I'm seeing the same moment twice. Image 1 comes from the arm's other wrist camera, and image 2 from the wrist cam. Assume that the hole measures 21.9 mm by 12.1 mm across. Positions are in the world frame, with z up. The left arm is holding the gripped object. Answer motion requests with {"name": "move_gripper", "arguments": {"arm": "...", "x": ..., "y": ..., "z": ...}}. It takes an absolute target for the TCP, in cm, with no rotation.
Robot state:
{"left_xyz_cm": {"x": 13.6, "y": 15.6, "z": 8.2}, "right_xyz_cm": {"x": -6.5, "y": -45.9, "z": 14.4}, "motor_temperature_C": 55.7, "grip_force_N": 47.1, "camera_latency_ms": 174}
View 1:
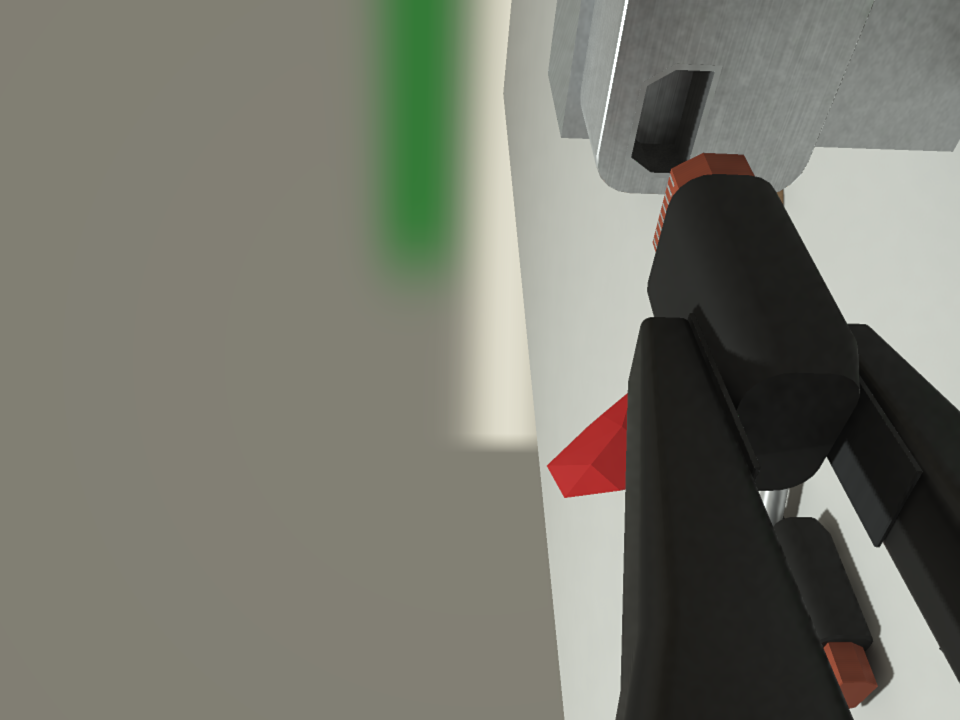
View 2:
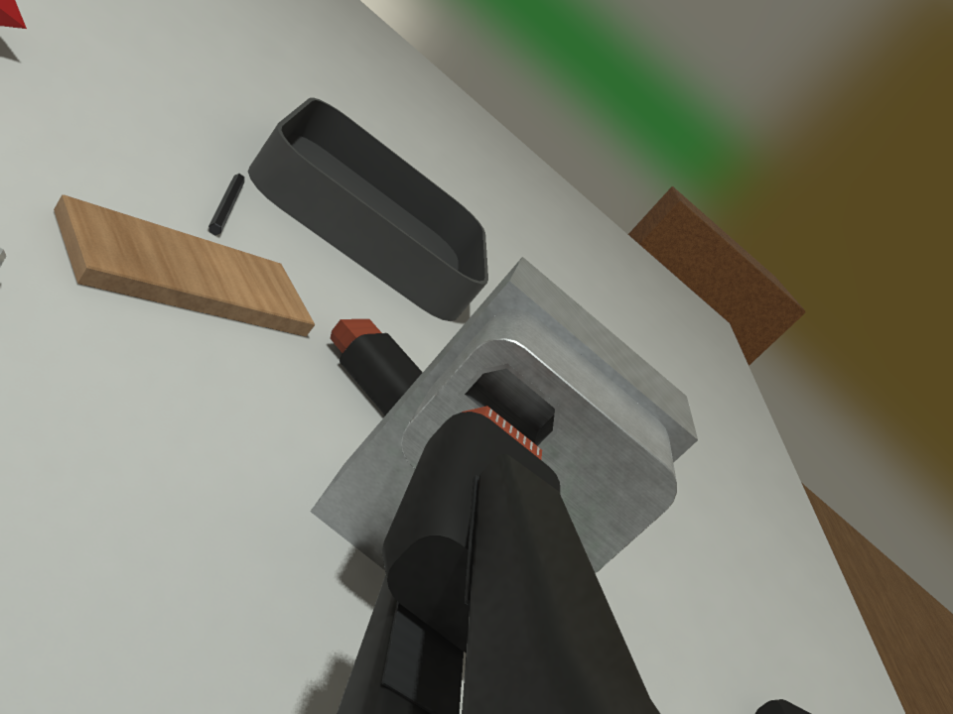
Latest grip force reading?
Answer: 47.1 N
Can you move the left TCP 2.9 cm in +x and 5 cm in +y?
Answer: {"name": "move_gripper", "arguments": {"arm": "left", "x": 16.5, "y": 20.6, "z": 8.2}}
